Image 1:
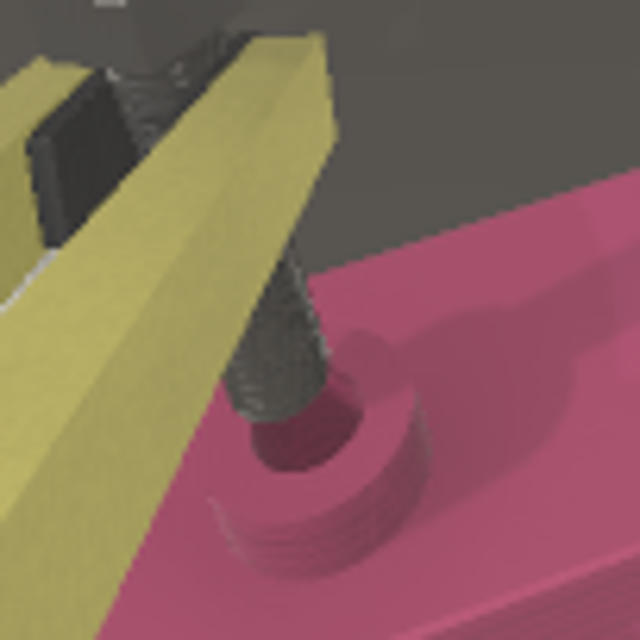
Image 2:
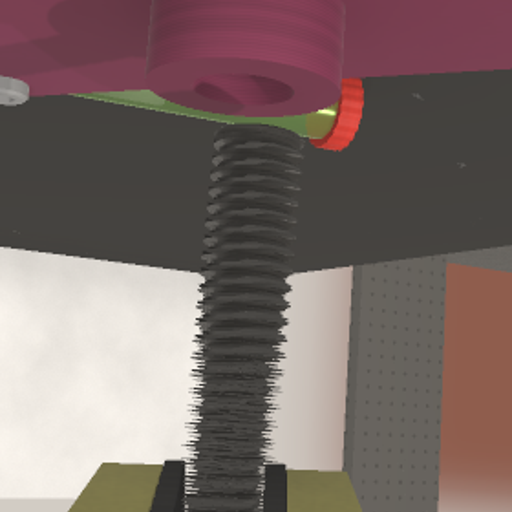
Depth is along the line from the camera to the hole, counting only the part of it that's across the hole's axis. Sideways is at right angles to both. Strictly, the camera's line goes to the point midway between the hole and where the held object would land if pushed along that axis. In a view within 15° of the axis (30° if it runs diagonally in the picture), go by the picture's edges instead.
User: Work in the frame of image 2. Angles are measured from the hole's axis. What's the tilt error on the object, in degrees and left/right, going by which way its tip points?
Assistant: 2° right

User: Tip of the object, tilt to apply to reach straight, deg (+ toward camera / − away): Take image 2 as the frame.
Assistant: 2°

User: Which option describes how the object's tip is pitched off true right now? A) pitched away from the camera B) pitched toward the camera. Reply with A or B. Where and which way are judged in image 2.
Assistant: A

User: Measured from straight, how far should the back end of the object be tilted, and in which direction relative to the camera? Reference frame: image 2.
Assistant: 2°, away from the camera

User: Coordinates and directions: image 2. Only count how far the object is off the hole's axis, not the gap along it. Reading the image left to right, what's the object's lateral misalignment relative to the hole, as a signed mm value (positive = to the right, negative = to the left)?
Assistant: +2 mm

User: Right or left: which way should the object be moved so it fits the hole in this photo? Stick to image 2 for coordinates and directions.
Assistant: left

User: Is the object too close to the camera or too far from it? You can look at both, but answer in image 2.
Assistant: Too far
